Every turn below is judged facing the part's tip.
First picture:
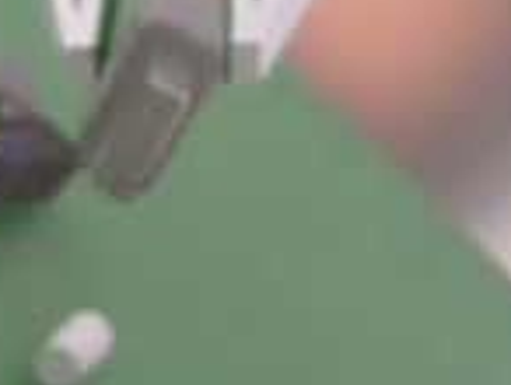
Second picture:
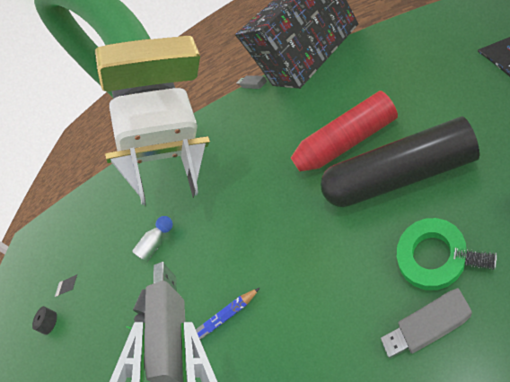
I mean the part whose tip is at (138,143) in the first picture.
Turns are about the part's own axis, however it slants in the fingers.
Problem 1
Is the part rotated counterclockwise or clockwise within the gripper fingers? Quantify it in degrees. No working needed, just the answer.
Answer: Clockwise, 30.1°
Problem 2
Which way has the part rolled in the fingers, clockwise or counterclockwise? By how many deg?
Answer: Clockwise, 30.1°
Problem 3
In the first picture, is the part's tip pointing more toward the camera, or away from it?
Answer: Toward
